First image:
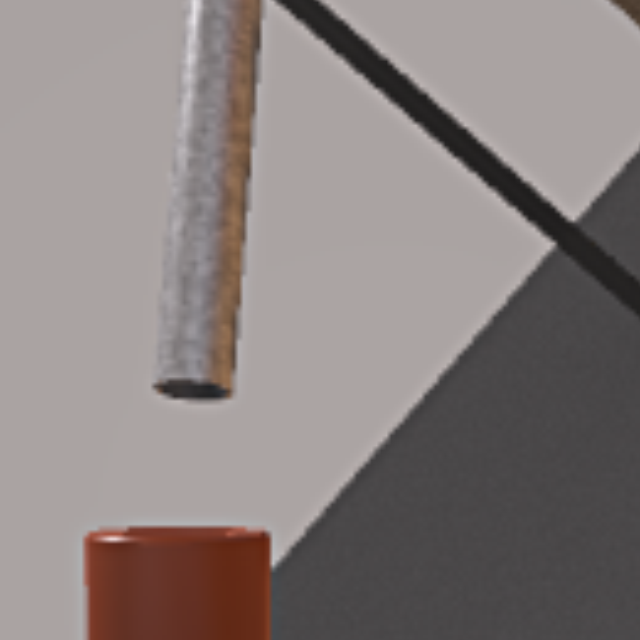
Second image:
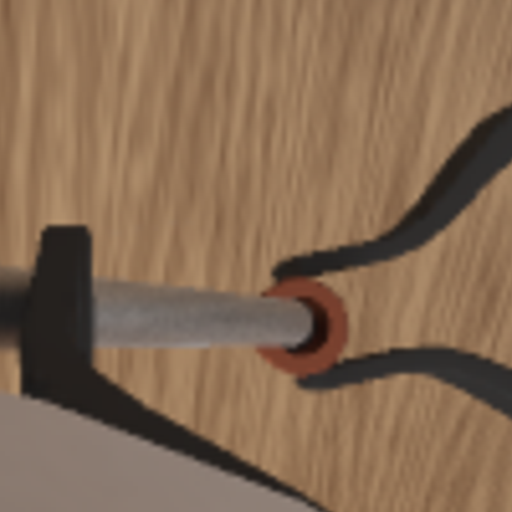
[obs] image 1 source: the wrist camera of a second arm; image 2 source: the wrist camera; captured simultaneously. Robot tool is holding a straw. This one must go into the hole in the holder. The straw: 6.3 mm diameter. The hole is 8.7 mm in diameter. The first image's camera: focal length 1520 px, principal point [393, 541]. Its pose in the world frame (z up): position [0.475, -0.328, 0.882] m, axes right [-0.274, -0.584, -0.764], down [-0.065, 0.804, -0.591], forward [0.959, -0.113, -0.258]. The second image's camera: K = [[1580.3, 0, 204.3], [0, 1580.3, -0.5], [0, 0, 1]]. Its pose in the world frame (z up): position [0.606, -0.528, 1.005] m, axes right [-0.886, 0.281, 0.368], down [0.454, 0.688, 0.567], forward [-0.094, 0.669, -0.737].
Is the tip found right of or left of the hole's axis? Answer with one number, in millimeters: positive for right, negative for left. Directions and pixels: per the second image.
-2.2
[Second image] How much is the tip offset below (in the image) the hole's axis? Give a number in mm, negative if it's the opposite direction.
-0.5
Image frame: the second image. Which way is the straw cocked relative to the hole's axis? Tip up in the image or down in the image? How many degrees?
0°
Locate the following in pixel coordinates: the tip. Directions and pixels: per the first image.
[193, 390]
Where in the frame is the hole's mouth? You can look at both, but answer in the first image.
[178, 531]
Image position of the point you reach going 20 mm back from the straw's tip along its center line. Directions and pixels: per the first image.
[212, 152]
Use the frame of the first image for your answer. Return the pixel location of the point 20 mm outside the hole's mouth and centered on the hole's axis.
[175, 272]
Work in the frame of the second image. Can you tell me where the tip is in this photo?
[290, 322]
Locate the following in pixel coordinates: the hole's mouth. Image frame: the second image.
[301, 326]
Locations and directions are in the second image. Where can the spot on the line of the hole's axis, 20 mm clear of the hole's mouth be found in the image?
[310, 326]
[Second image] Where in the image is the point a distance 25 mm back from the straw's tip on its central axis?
[252, 320]
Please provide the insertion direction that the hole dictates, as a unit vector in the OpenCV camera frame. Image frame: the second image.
[0.00, 0.20, 0.98]
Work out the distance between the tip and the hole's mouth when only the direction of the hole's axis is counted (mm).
11.0
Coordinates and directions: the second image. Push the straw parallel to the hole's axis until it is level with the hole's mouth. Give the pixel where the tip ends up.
[286, 322]
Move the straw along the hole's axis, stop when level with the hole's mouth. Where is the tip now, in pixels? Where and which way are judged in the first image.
[194, 530]
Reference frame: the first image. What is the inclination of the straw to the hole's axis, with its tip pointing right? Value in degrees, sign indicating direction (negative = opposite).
-5
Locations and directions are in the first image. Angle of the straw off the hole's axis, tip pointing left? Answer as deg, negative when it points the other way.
5
